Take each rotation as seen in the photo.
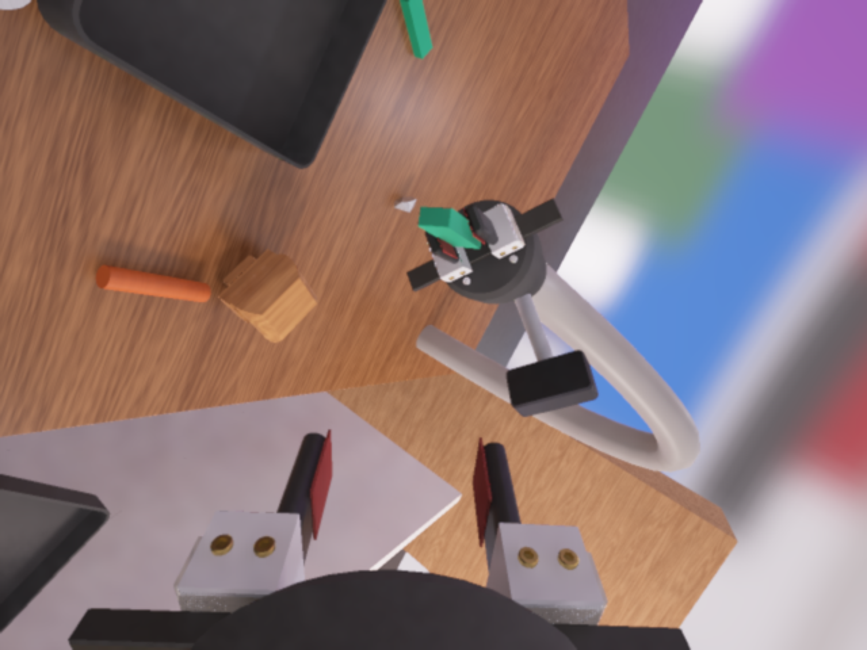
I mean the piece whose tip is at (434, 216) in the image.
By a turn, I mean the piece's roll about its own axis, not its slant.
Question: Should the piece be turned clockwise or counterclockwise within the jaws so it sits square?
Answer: counterclockwise
